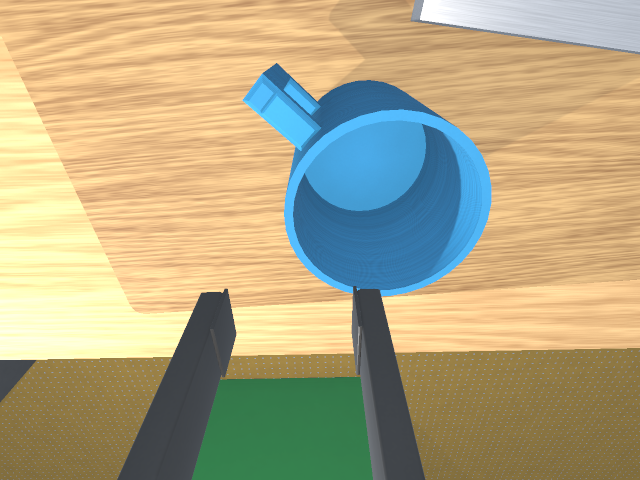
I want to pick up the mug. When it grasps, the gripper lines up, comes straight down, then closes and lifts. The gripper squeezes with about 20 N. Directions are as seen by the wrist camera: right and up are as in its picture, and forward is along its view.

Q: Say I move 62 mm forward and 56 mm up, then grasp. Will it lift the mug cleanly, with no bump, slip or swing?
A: Yes

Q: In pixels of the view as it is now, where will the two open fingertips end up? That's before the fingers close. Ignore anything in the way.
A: [264, 172] and [340, 170]

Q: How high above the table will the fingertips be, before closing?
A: 39 mm

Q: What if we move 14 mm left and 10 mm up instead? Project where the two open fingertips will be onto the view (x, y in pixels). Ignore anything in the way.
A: [187, 281] and [307, 279]

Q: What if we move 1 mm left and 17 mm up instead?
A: [228, 257] and [347, 254]

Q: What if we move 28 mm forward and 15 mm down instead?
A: [250, 334] and [345, 332]

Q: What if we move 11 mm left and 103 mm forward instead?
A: [256, 277] and [318, 276]

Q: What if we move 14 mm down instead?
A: [232, 355] and [352, 353]

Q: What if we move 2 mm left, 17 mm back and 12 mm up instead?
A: [210, 279] and [351, 276]

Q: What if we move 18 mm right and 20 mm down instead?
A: [287, 373] and [407, 371]

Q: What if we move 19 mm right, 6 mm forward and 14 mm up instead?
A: [294, 265] and [408, 263]
